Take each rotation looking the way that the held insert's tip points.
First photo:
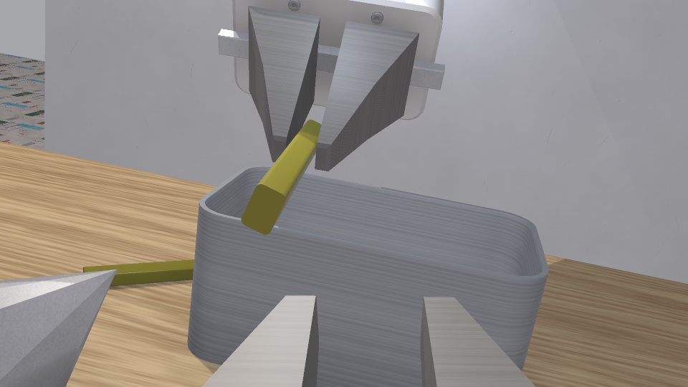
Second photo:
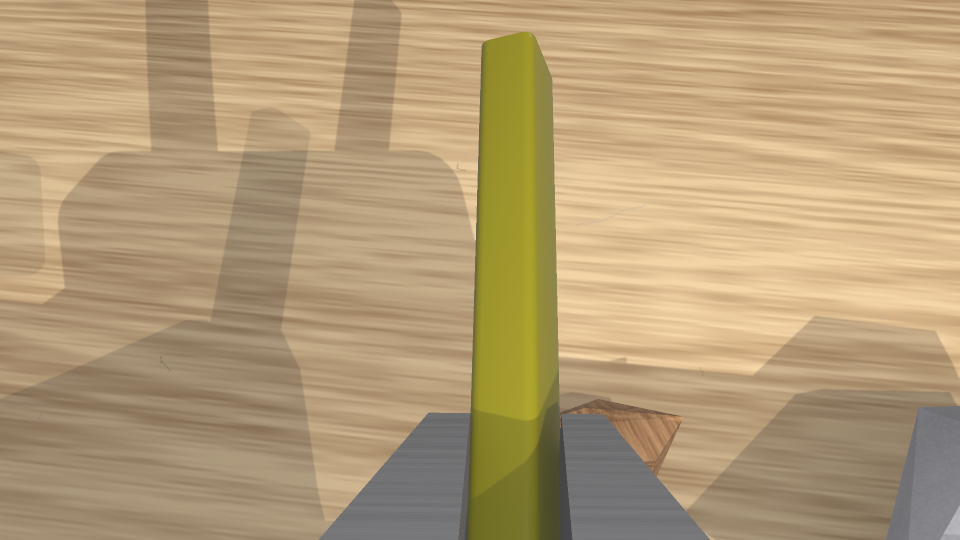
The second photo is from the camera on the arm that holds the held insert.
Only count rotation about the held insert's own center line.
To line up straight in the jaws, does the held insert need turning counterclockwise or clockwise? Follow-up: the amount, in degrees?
clockwise, 17.5°
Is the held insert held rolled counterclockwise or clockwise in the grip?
counterclockwise
